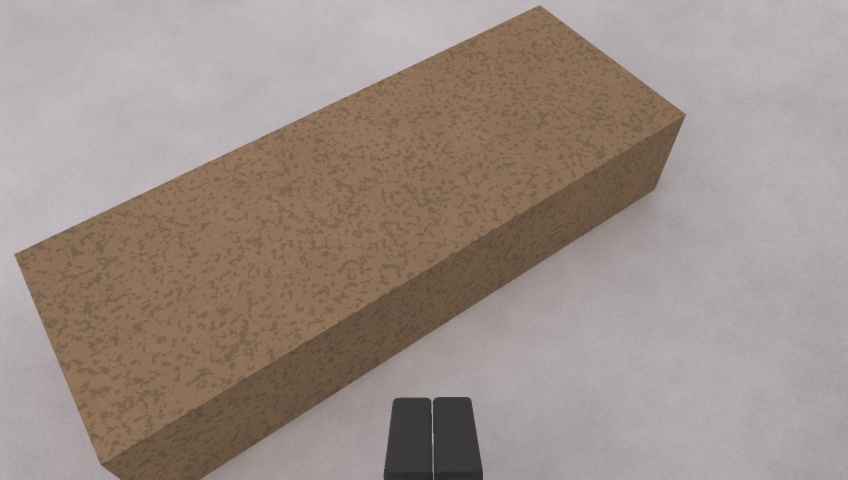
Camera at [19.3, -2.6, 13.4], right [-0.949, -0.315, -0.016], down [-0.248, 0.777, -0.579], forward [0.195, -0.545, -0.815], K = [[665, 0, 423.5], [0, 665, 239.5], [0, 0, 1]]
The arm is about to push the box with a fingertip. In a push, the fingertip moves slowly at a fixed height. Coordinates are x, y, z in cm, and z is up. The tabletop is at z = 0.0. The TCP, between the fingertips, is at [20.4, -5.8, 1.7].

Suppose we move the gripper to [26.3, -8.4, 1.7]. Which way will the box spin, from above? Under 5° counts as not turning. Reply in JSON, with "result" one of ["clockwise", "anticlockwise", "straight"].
{"result": "clockwise"}

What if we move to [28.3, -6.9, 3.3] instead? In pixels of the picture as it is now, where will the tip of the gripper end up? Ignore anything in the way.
[48, 254]
